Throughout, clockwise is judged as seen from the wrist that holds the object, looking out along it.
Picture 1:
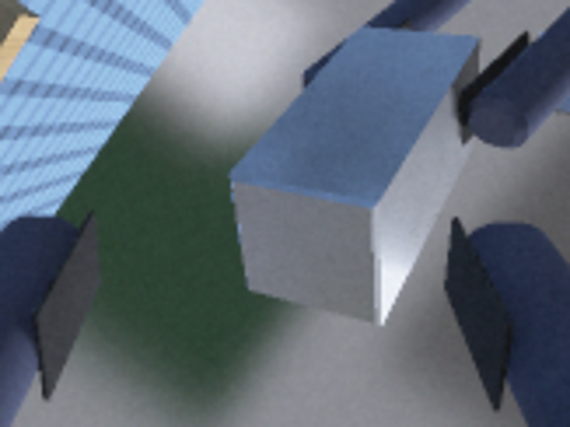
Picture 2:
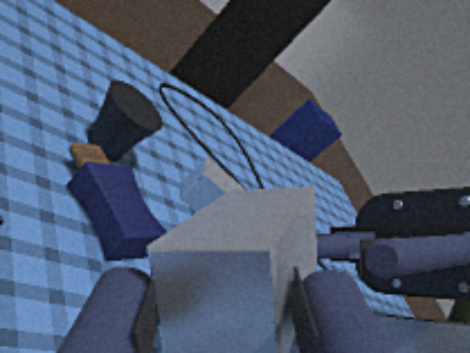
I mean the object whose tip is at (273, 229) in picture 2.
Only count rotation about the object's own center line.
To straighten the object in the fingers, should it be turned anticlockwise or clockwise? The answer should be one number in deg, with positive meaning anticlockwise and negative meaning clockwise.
-6.3

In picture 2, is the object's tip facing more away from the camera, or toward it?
Away
